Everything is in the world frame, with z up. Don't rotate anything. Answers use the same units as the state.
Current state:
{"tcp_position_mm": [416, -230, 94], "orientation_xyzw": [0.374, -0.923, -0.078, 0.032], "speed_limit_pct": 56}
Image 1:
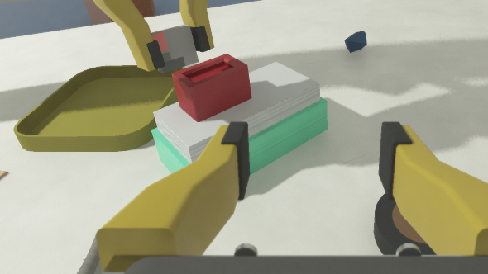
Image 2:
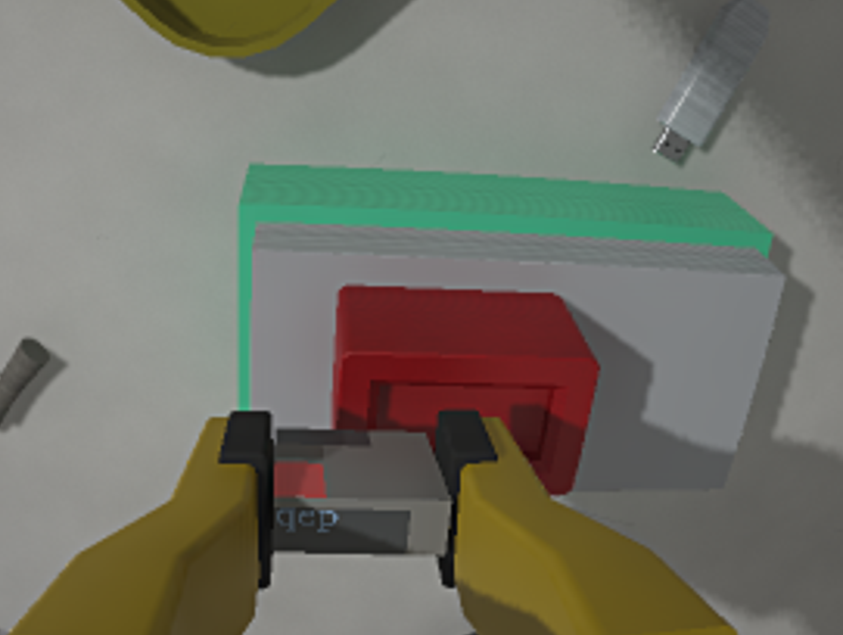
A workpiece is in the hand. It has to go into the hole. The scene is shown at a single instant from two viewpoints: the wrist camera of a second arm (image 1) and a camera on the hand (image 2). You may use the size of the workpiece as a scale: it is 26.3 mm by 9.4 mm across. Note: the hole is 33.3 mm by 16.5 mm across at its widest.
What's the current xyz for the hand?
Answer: [416, -230, 94]
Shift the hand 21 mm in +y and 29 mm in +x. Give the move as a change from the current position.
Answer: [29, 21, 0]
